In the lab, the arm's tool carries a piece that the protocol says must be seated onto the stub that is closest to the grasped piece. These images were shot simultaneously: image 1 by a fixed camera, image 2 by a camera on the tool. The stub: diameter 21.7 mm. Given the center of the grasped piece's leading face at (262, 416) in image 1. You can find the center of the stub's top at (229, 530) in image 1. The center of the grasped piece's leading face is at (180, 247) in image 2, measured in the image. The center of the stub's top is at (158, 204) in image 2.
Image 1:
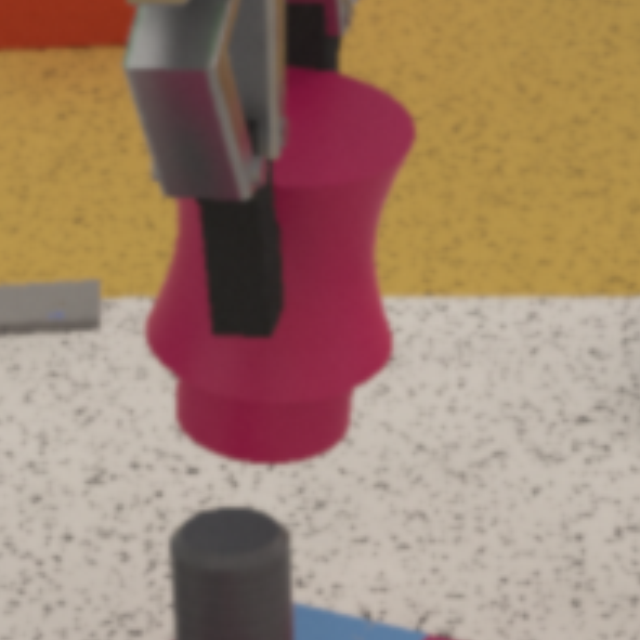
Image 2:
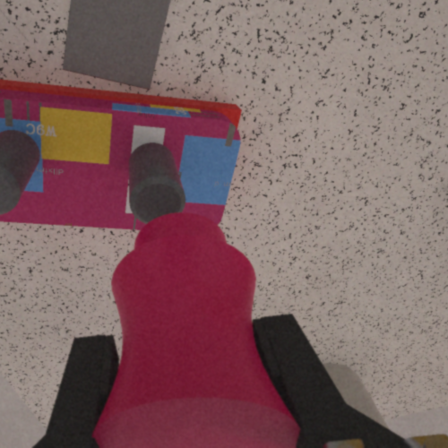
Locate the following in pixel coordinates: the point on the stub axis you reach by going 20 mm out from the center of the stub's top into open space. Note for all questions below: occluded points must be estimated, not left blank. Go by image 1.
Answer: (225, 430)
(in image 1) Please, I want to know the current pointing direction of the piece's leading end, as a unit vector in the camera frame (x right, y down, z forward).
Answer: [-0.03, 0.82, 0.58]
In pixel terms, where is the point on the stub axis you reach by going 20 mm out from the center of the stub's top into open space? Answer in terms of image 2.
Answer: (162, 235)
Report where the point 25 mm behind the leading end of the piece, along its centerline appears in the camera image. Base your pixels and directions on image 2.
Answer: (185, 311)
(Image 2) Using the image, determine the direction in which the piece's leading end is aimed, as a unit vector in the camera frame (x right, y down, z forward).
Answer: [0.00, -0.58, 0.81]
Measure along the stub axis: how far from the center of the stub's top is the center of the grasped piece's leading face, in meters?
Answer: 0.0206 m
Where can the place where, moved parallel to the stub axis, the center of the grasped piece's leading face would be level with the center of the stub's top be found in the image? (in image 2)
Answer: (172, 214)
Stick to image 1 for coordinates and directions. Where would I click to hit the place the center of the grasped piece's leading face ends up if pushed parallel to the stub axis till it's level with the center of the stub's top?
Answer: (266, 518)
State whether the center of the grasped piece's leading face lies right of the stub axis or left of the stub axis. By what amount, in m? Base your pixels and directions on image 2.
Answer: 0.0049 m right
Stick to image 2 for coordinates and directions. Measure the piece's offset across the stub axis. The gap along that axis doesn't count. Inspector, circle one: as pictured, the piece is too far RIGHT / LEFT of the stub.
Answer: Right
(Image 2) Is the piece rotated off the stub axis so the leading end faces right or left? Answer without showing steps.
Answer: right
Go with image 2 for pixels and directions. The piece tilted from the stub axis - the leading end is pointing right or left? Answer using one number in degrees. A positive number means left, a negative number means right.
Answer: -5
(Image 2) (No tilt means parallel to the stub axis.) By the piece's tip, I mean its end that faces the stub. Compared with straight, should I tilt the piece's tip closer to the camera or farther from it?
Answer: Farther from the camera.
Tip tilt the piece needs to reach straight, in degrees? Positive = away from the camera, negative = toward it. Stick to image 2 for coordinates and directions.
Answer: +7°
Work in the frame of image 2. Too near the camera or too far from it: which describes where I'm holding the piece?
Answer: Too far from it.
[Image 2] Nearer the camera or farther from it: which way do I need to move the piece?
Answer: Nearer the camera.
